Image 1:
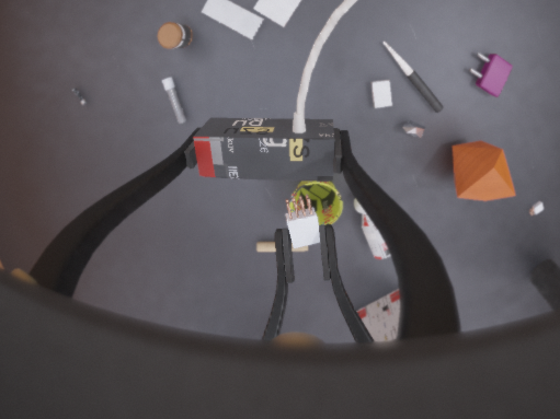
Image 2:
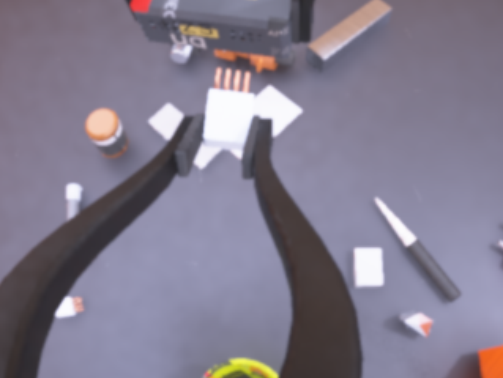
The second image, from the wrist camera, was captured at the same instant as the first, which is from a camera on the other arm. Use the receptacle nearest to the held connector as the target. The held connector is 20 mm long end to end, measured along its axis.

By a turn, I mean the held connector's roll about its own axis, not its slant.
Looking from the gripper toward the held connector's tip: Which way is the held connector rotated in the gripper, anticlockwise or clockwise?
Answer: clockwise
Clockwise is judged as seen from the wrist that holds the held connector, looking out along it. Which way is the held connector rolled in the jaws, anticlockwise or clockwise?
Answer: clockwise
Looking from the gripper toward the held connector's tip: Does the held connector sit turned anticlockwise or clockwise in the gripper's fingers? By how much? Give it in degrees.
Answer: clockwise, 14°
